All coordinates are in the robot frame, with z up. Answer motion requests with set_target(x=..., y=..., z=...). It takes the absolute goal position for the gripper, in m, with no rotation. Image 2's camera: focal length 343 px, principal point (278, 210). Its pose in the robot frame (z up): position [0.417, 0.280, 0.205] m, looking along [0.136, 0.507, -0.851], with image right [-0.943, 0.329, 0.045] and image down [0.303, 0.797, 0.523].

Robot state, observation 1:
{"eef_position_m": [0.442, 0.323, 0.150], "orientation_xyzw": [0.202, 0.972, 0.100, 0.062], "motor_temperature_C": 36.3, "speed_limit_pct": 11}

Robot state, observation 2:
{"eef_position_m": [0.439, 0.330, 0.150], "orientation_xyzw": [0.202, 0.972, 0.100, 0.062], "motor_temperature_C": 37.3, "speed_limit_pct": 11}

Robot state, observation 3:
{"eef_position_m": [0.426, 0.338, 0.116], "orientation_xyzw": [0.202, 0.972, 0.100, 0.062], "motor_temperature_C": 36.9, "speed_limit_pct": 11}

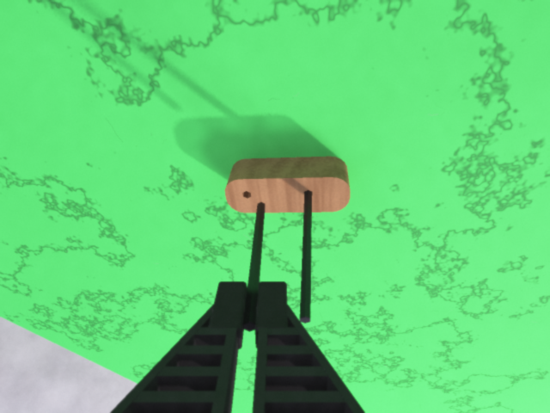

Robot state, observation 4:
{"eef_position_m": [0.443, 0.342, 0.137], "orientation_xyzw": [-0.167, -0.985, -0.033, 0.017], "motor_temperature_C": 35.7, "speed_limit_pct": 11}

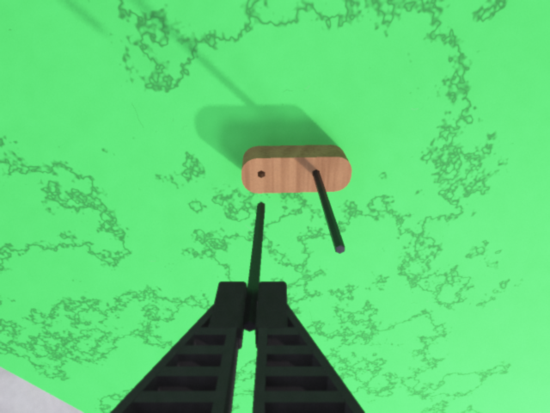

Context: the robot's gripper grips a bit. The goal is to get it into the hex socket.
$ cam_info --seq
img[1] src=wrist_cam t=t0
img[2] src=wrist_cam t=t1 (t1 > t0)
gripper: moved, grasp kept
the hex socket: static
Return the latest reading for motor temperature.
35.7 C
